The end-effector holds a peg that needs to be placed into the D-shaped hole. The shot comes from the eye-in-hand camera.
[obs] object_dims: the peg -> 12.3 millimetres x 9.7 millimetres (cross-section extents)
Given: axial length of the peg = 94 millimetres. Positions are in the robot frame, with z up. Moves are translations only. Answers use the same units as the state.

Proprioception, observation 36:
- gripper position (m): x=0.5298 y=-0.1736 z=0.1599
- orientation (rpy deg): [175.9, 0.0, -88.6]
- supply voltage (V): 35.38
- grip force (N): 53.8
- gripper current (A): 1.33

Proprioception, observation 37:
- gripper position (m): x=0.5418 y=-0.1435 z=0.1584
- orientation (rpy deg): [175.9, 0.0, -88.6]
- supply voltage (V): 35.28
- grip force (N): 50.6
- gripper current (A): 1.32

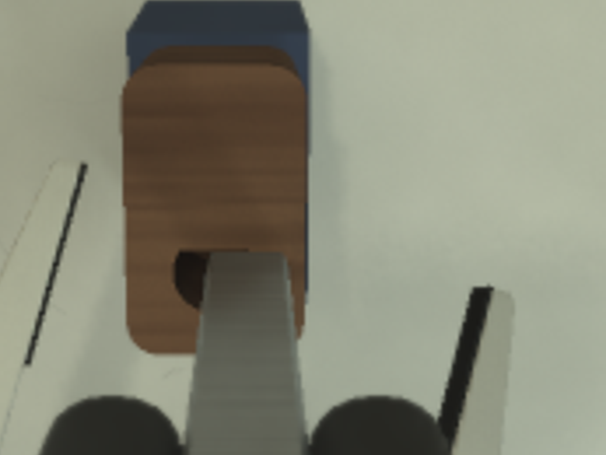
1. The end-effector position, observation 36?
x=0.5298 y=-0.1736 z=0.1599
